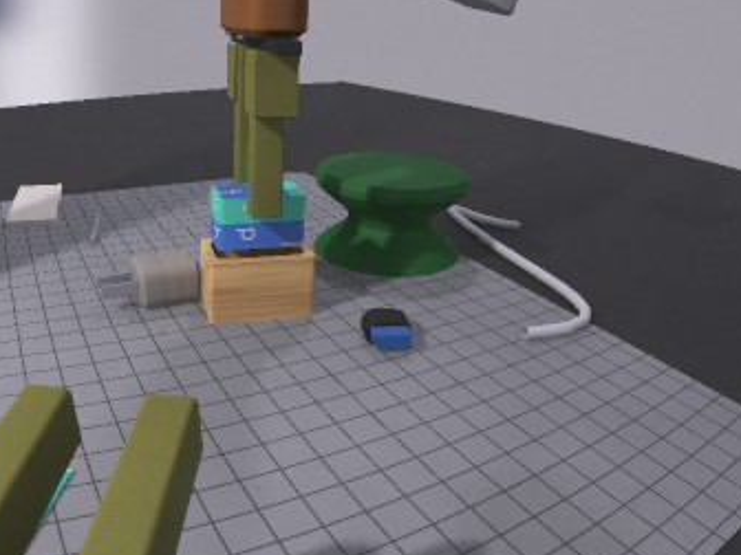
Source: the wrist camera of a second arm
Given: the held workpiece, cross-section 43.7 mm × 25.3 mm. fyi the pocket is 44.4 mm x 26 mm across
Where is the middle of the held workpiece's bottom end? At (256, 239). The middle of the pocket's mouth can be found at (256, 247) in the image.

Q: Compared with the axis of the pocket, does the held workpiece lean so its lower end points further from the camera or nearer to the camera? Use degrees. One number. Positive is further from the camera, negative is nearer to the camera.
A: 0
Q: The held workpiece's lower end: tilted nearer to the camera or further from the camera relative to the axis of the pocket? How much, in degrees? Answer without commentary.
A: 0 deg
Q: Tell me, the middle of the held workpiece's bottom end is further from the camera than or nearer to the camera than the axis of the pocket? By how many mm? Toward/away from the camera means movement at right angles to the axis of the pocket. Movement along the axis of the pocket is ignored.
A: Hard to tell from this view: probably between 6.0 mm nearer and 7.0 mm further. I'd look again from closer, or from another side.
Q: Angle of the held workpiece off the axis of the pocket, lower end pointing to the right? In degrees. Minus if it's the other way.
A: 0
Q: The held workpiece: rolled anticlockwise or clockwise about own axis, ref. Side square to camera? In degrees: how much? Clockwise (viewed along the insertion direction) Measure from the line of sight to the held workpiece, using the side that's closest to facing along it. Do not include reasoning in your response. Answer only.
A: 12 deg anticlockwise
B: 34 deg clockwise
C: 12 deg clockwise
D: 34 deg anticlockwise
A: A
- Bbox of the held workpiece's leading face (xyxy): [209, 228, 305, 251]
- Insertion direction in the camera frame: [-0.02, 0.96, 0.28]
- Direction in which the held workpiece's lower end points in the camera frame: [-0.02, 0.96, 0.29]
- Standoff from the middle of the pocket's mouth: 4.0 mm
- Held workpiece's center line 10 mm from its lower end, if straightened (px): (256, 220)
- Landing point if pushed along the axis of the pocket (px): (256, 247)
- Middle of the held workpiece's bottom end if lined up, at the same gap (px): (256, 239)
